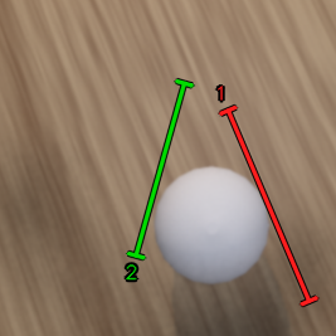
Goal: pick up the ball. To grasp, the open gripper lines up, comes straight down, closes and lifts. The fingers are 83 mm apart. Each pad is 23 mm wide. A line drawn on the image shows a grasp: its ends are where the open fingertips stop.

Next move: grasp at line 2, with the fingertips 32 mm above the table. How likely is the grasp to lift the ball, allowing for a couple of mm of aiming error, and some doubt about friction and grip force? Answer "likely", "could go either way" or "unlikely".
unlikely
